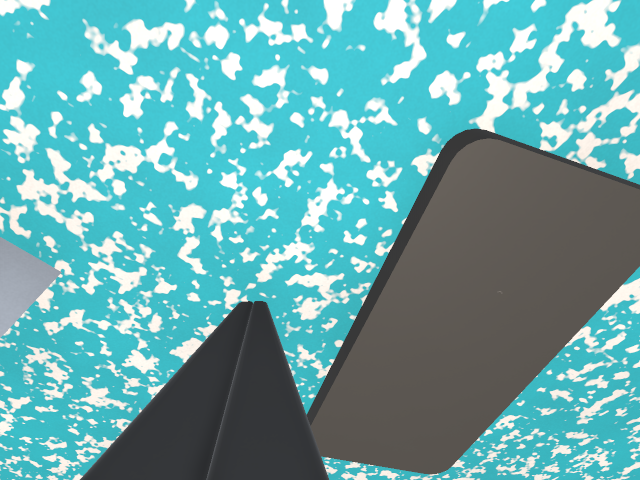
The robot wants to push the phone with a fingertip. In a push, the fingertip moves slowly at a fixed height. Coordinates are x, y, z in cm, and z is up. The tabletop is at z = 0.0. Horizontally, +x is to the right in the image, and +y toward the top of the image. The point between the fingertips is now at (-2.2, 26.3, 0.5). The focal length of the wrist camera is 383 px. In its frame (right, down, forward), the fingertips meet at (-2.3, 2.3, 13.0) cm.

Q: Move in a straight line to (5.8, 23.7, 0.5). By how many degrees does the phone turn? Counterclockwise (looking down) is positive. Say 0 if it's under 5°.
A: 0

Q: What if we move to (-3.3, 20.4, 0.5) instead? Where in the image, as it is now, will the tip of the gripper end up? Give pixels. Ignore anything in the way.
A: (239, 411)

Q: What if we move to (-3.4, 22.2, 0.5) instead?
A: (230, 383)
